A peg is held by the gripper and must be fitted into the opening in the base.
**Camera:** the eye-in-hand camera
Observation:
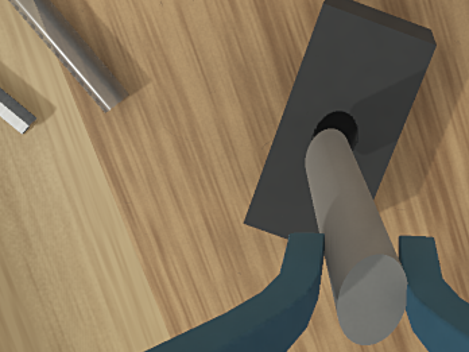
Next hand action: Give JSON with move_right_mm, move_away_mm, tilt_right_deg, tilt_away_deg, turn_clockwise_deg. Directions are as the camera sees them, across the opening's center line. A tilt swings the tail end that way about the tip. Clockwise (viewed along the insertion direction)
{"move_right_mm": 0.9, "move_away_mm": -2.0, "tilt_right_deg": -10, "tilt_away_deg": 4, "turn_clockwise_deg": 9}

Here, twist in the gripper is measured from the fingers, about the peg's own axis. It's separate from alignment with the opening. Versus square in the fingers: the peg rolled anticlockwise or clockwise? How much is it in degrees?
clockwise, 10°
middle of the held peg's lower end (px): [327, 158]
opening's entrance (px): [334, 139]
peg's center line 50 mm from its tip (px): [353, 239]
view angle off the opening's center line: 21°
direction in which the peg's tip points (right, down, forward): [-0.14, -0.18, 0.97]
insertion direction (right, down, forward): [0.04, -0.22, 0.97]
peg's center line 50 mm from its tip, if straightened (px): [309, 250]
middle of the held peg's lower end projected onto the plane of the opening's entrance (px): [330, 145]
